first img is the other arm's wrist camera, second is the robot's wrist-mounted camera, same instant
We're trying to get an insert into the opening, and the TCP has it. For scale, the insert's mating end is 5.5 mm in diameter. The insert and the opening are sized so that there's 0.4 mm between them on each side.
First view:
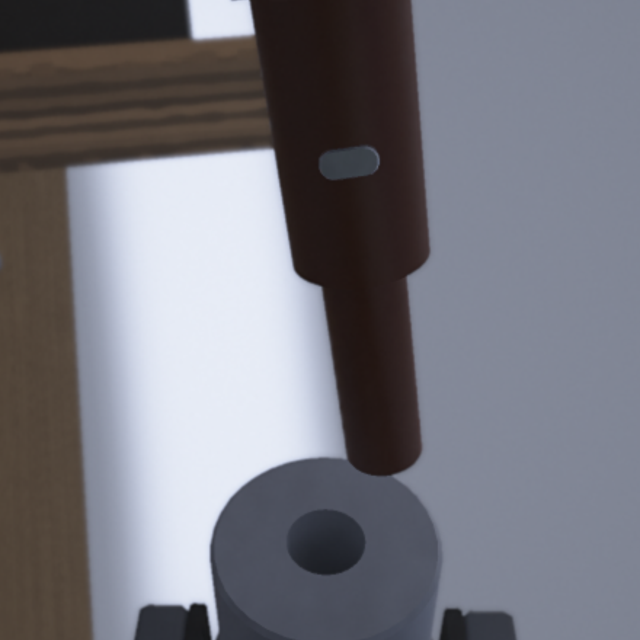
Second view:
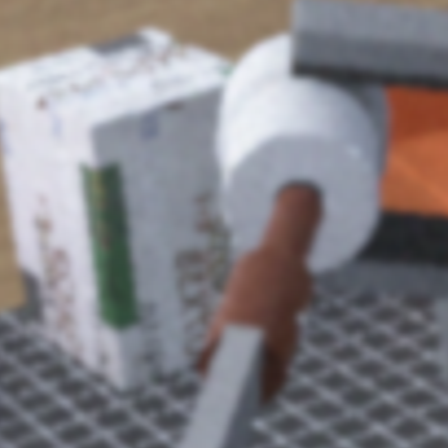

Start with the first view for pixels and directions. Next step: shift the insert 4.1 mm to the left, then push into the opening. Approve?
Not yet. Swing the insert's tail end 8° to the right and 8° toward the viewer, pivoting on its tip. Then make that move, and guide it straight in.
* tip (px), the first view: (384, 451)
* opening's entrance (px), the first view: (325, 541)
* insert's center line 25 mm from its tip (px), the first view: (343, 110)
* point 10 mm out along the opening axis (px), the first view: (326, 454)
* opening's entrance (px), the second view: (300, 204)
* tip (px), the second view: (300, 206)
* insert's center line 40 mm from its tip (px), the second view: (224, 419)
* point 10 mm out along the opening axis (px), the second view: (298, 239)
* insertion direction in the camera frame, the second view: [-0.02, -0.44, 0.90]
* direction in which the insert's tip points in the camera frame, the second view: [0.14, -0.54, 0.83]
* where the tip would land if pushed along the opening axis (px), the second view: (302, 171)
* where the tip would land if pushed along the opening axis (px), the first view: (377, 541)
